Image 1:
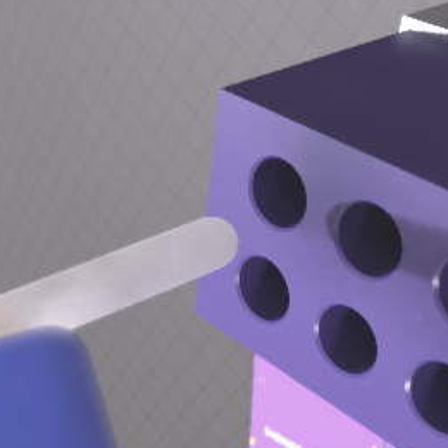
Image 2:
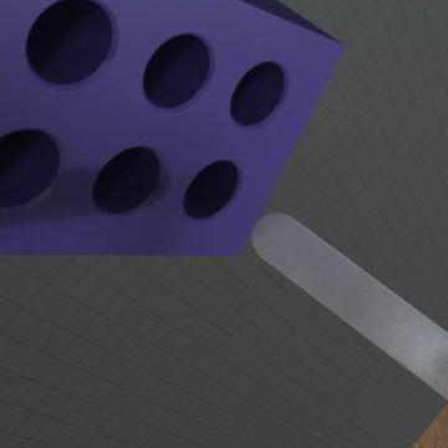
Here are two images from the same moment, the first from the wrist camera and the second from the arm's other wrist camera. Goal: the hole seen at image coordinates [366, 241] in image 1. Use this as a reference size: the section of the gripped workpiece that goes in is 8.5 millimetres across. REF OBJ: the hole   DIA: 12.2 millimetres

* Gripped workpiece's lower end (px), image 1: (230, 235)
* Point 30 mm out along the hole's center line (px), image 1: (223, 302)
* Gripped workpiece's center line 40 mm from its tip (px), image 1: (25, 316)
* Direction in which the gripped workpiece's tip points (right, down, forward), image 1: [0.84, -0.34, 0.43]
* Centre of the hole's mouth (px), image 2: (130, 183)
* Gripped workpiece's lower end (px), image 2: (260, 225)
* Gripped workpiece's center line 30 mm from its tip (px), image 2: (393, 325)
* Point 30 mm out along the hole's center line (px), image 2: (268, 289)
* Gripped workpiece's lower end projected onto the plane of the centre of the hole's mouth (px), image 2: (203, 181)
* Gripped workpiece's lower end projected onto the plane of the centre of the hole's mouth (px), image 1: (291, 211)
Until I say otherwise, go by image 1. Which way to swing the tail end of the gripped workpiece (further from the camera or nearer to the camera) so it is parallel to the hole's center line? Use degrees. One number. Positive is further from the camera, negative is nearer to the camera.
0
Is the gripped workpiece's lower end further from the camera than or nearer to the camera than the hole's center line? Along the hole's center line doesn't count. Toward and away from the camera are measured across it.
Further
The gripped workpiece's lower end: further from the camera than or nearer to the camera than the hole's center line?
Further
